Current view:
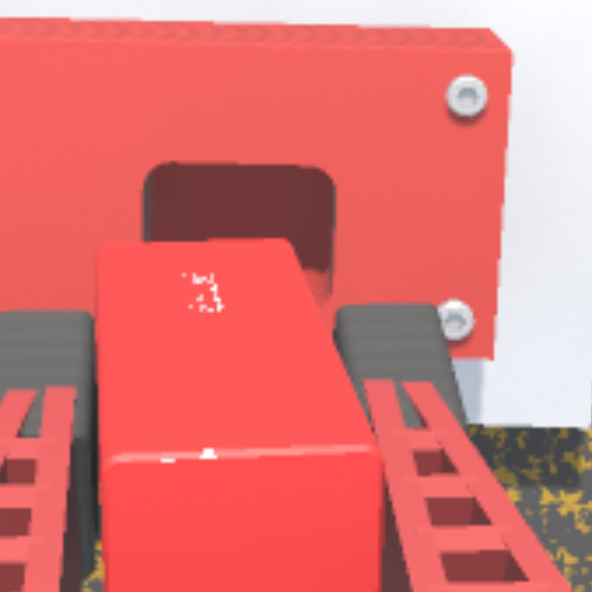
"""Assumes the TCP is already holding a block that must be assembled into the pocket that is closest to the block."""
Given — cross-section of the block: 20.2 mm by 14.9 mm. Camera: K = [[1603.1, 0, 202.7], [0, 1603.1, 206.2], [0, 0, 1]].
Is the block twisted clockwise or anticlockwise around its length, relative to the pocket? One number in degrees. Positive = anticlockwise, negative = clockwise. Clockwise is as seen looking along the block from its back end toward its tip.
2
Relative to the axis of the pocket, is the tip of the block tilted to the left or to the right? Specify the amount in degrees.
Left, 7°
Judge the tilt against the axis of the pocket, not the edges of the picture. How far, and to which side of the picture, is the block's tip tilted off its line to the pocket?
7° to the left
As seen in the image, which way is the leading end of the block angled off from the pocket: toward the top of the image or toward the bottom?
top
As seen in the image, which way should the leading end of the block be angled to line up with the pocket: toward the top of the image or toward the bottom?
bottom
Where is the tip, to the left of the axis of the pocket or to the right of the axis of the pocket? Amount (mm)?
Left, 3.0 mm
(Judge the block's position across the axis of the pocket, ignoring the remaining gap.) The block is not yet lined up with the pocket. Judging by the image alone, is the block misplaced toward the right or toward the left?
Toward the left
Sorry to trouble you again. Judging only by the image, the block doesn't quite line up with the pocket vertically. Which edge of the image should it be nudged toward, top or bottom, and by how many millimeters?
Bottom, 4.1 mm
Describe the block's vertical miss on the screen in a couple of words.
Too far up
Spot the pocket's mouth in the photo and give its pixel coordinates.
[238, 238]
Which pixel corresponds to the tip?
[194, 310]
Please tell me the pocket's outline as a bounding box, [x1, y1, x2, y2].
[141, 161, 337, 314]
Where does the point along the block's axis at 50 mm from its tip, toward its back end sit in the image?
[242, 540]
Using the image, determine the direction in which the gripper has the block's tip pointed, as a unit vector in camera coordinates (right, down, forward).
[-0.07, -0.27, 0.96]
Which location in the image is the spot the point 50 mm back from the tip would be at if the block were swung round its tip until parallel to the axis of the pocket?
[152, 517]
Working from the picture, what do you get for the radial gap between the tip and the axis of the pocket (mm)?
5.1 mm
